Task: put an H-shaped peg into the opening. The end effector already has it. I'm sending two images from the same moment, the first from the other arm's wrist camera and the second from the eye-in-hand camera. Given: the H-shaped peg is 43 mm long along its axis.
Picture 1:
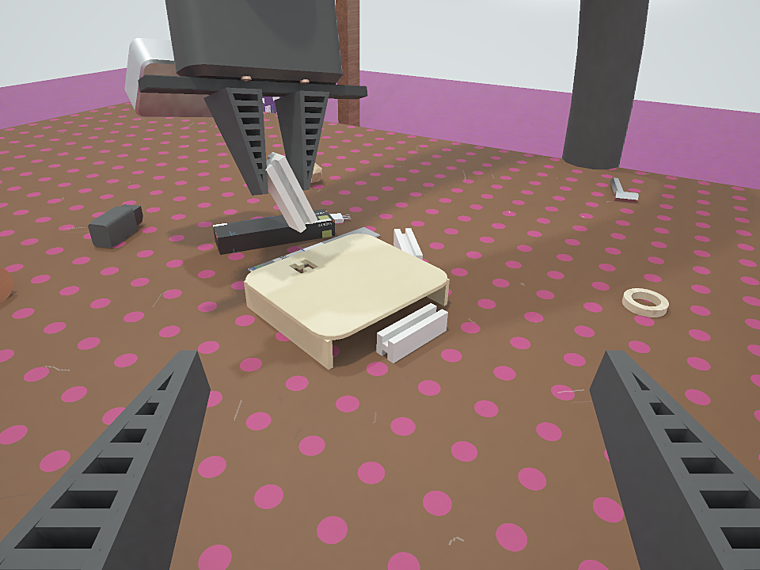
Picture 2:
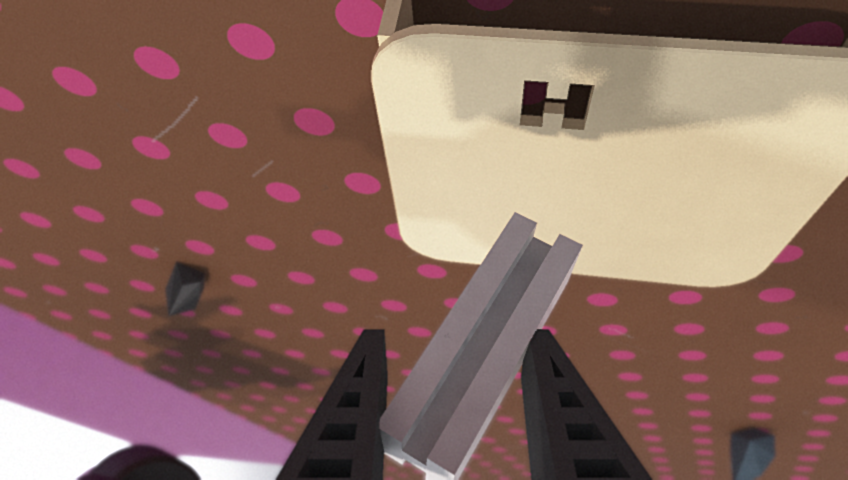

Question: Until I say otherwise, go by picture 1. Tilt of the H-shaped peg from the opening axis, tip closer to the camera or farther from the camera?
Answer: Farther
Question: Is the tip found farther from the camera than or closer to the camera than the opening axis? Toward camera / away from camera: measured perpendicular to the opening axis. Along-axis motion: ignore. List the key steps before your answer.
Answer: Picture 1: tip at (303, 223), opening at (303, 266)
Picture 2: tip at (542, 248), opening at (555, 106)
Let g be the gap along the axis, d the offset away from picture 1's camera, and s the offset to the right in picture 1
s ≈ 1.4 mm
In picture 1 it looks 24.8 mm out along the axis: 0.88 g + 0.48 d = 24.8
In picture 2 it looks 24.5 mm out along the axis: 0.75 g - 0.52 d + 0.41 s = 24.5
Solving: g = 29.8 mm, d = -3.0 mm
=> Closer
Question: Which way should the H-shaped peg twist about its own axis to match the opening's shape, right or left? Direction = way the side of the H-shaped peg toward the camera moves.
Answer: Right
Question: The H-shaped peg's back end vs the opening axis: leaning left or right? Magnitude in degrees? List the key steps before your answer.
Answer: Tip at (303, 223)
30 mm back along its center line: (280, 180)
If it were straight, that would be at (300, 172)
The difference has a component of 20.4 px left
At about 1.86 px/mm, that's 20.4 / 1.86 = 11.0 mm
Its back end leans asin(11.0 / 30) = 22° that way, so its tip points right
=> Left, 22°
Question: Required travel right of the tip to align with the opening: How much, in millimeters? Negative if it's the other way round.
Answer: -1.4
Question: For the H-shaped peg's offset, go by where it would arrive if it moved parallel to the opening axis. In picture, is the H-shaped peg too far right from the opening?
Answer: Yes
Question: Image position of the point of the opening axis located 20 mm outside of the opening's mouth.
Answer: (301, 236)
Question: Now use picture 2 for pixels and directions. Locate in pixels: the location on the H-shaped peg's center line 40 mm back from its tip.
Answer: (424, 445)
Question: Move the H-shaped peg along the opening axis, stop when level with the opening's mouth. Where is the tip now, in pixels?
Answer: (550, 117)
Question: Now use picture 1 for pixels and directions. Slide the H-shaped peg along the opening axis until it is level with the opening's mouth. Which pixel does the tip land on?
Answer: (306, 268)
